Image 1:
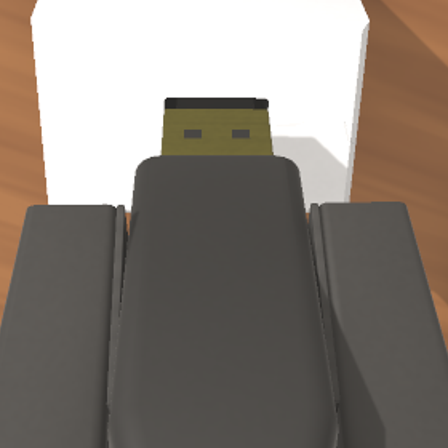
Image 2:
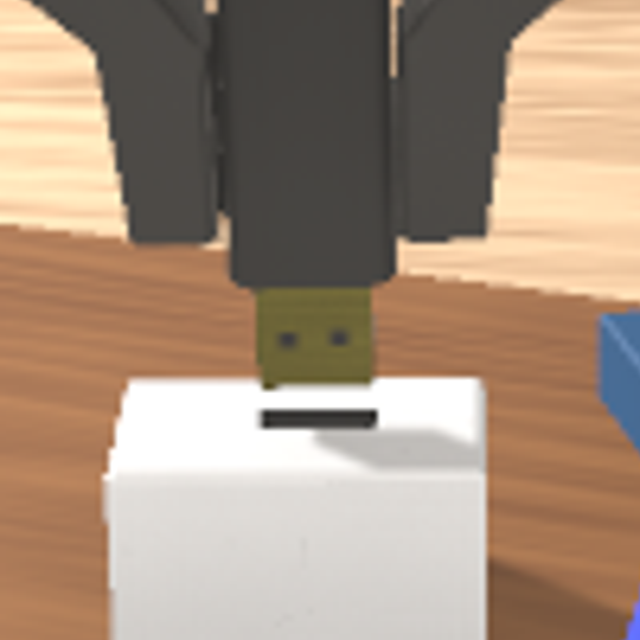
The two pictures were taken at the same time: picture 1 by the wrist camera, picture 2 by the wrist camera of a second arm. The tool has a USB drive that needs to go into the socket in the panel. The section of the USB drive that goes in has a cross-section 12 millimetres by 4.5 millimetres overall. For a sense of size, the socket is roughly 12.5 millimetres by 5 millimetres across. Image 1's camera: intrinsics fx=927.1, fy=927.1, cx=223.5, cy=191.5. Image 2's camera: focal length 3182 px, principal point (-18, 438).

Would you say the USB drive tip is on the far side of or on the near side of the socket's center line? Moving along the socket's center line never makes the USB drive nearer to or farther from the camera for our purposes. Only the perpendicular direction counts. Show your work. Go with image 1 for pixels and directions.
Image 1: tip at (216, 124), socket at (216, 116)
Image 2: tip at (316, 379), socket at (318, 418)
Let g be the gap along the axis, d the offset away from image 1's camera, and s the offset to the right in image 1
s ≈ -0.1 mm
In image 1 it looks 1.0 mm out along the axis: 0.46 g + 0.89 d = 1.0
In image 2 it looks 4.1 mm out along the axis: 0.92 g - 0.39 d + 0.01 s = 4.1
Solving: g = 4.0 mm, d = -1.0 mm
Answer: near side
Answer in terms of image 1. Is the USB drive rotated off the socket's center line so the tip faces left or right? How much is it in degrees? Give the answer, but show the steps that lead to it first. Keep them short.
Tip at (216, 124)
30 mm back along its center line: (219, 298)
If it were straight, that would be at (225, 284)
The difference has a component of 6.0 px left
At about 11.23 px/mm, that's 6.0 / 11.23 = 0.5 mm
Its back end leans asin(0.5 / 30) = 1° that way, so its tip points right
Answer: 1° right
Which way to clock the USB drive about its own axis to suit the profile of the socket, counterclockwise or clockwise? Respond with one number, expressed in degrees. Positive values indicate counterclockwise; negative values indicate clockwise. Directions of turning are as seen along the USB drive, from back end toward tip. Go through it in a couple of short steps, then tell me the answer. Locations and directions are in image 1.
Across its tip, its midline runs from (164, 124) to (267, 124)
Matched to the socket, that would run from (164, 124) to (267, 125)
So it's rolled about 1° counterclockwise
Answer: -1
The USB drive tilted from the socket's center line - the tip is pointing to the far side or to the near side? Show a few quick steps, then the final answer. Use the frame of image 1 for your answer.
If it were straight, the USB drive would be seen about 28° from end-on
It's seen about 31° from end-on
Its back end leans 31 - 28 = 3° to the far side, so its tip points to the near side
Answer: near side
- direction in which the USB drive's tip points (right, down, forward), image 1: [-0.02, -0.58, 0.82]
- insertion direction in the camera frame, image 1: [-0.03, -0.53, 0.85]
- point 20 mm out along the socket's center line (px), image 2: (314, 238)
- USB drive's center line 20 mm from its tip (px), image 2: (310, 202)
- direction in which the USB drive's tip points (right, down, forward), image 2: [0.08, 0.90, 0.43]
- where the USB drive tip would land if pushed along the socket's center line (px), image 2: (317, 414)
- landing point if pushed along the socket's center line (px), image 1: (215, 109)
